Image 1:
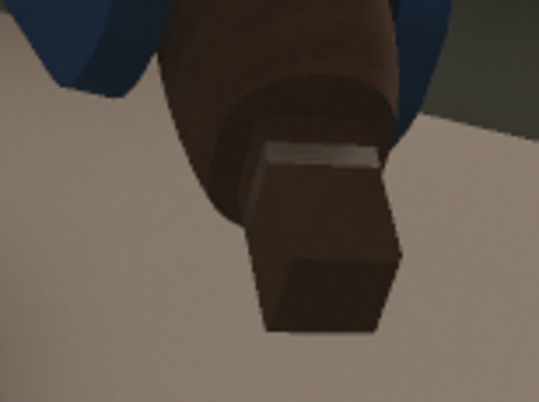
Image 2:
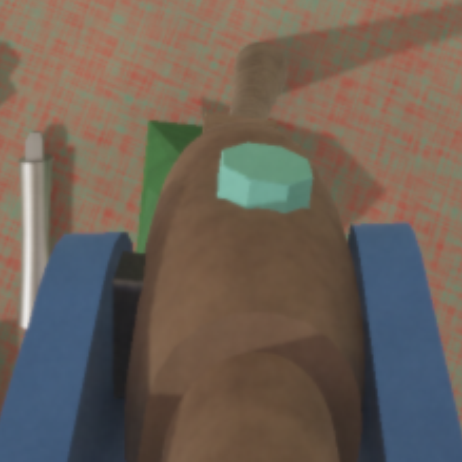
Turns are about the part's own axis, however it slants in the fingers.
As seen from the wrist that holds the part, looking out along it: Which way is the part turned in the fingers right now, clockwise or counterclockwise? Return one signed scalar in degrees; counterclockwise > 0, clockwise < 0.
-10
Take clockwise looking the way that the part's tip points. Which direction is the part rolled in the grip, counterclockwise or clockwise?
clockwise
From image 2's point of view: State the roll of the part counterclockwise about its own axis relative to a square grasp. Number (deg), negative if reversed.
-10
